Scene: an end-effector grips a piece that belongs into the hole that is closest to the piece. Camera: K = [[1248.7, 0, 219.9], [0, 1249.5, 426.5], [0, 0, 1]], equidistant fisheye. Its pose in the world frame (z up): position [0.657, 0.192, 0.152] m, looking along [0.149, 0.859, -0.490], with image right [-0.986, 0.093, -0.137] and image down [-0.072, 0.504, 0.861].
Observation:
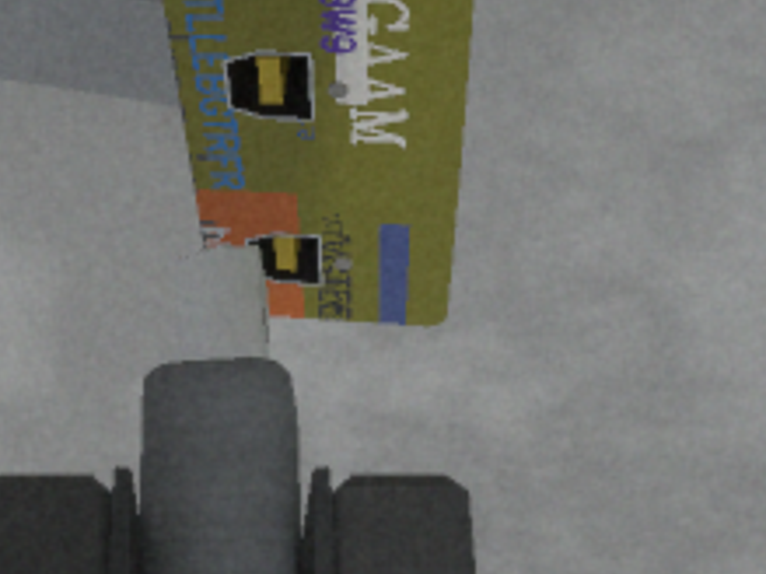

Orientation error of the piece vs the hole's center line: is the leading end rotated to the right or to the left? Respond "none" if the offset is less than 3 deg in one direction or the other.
left
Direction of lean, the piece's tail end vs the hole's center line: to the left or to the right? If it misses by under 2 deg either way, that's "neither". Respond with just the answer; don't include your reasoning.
right
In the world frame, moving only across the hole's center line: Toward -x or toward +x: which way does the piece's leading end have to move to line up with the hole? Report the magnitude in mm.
-x, 1 mm
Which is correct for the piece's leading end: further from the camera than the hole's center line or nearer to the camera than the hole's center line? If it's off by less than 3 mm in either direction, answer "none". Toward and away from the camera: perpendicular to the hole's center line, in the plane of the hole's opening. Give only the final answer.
none
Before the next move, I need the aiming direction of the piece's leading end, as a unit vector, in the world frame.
[0.13, -0.08, -0.99]
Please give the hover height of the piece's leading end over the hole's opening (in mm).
23 mm
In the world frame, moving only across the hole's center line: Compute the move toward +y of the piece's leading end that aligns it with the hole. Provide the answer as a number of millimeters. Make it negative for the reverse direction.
0
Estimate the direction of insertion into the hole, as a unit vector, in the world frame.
[0.00, 0.00, -1.00]
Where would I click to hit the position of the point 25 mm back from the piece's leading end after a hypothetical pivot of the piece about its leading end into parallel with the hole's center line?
[178, 528]
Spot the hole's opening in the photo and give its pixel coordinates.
[269, 86]
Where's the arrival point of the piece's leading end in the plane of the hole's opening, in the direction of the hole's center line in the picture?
[254, 85]
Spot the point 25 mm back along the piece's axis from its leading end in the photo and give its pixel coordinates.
[222, 540]
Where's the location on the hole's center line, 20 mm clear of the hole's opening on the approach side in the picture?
[243, 242]
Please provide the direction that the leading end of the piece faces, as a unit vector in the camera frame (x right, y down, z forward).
[0.00, -0.90, 0.43]
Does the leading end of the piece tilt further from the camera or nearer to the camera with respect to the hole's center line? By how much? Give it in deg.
nearer, 3 deg
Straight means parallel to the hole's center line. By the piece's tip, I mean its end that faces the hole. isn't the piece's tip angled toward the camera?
yes
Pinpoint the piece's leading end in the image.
[222, 271]
